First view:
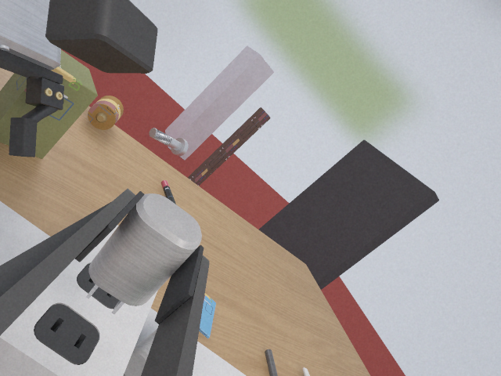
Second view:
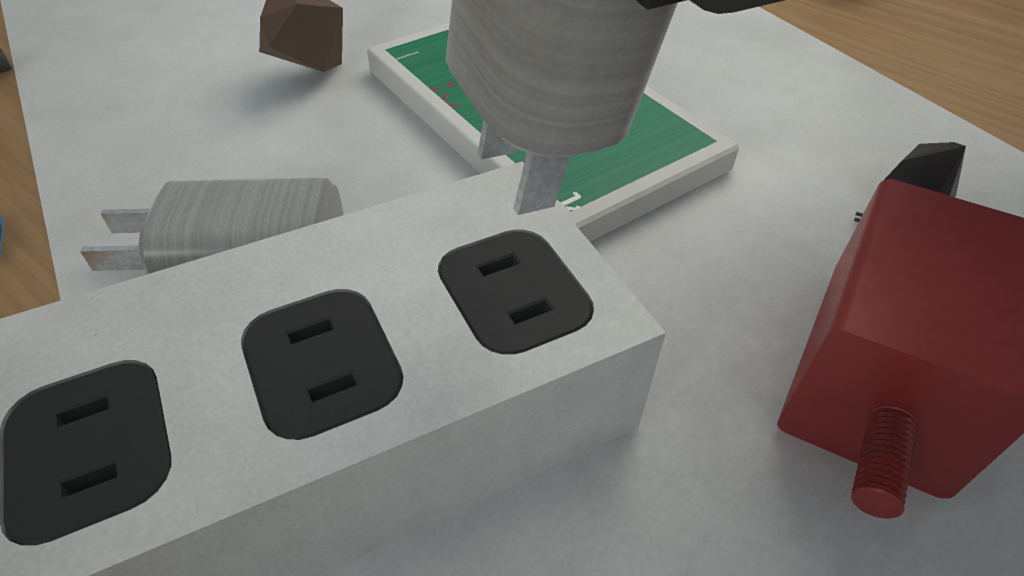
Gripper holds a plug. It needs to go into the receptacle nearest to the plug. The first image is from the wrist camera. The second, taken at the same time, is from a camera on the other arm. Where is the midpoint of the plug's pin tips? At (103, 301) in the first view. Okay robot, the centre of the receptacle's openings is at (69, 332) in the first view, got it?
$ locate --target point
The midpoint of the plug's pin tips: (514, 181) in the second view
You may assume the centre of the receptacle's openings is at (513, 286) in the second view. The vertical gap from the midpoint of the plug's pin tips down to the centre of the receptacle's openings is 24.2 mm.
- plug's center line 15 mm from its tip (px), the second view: (533, 99)
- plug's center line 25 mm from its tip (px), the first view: (132, 266)
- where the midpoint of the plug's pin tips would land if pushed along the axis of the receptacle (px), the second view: (512, 287)

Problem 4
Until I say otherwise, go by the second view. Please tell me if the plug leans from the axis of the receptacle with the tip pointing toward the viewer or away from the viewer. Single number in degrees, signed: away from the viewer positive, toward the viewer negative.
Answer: 3

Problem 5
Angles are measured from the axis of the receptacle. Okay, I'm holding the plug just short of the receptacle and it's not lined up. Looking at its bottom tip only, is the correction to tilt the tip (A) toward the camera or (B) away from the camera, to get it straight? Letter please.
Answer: A

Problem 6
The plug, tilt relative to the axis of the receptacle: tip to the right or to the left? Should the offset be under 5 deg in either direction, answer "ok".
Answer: left

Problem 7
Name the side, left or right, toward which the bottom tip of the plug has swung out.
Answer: left

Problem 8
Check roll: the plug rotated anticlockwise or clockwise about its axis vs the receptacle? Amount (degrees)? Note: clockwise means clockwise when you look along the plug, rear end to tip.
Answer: 0 deg
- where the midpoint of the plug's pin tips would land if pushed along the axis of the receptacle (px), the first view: (69, 331)

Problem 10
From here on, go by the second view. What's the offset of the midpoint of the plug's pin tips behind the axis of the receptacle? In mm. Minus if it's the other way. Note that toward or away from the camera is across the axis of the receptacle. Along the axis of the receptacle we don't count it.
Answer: 0
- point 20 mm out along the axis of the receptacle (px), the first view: (97, 307)

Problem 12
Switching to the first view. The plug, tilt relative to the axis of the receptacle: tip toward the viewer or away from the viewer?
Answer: away

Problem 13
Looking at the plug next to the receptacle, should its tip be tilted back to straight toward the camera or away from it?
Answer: Its tip should be tilted back toward the camera.
